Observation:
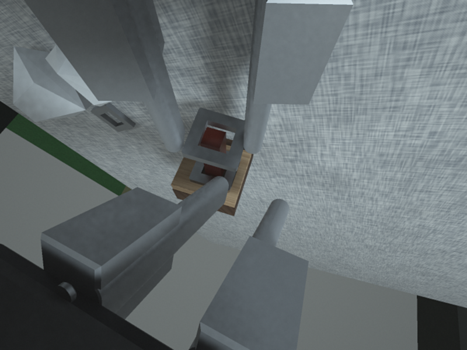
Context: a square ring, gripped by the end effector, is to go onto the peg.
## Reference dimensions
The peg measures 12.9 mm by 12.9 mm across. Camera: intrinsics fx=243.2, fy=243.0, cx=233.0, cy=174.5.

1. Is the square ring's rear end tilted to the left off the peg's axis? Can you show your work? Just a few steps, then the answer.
Leading end at (217, 141)
10 mm back along its center line: (218, 132)
If it were straight, that would be at (216, 131)
The difference has a component of 1.4 px to the right
At about 1.8 px/mm, that's 1.4 / 1.8 = 0.8 mm
Its rear end leans asin(0.8 / 10) = 5° that way, so its leading end points to the left
Answer: no
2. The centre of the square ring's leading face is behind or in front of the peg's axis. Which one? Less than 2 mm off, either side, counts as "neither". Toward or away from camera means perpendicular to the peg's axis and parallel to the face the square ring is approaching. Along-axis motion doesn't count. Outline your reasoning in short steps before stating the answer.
Leading end at (217, 141), peg at (213, 137)
Gap along the axis ≈ 6.1 mm
Pushed straight on, it lands at (217, 146)
Its miss has a component of 9.5 px toward the viewer
Scale that way ≈ 1.35 px/mm
Offset = 9.5 / 1.35 = 7.0 mm
Answer: in front
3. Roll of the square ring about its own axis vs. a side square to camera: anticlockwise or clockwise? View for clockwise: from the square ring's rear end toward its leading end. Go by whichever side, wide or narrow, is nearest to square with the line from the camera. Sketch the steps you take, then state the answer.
Across its leading end, its midline runs from (191, 133) to (243, 148)
Square to the camera, that would run from (189, 138) to (244, 143)
So it's rolled about 12° clockwise
Answer: clockwise
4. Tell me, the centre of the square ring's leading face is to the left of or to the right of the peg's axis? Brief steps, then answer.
Leading end at (217, 141), peg at (213, 137)
Gap along the axis ≈ 6.1 mm
Pushed straight on, it lands at (217, 146)
Its miss has a component of 3.7 px to the right
Scale that way ≈ 1.61 px/mm
Offset = 3.7 / 1.61 = 2.3 mm
Answer: right
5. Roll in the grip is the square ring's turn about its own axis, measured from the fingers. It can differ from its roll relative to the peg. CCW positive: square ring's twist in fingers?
-15°
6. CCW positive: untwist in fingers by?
+15°
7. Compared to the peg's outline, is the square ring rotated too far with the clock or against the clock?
against
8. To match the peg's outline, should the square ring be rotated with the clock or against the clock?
with
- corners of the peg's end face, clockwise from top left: (207, 126), (226, 131), (219, 148), (199, 142)
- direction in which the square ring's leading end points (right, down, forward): [-0.11, 0.38, 0.92]
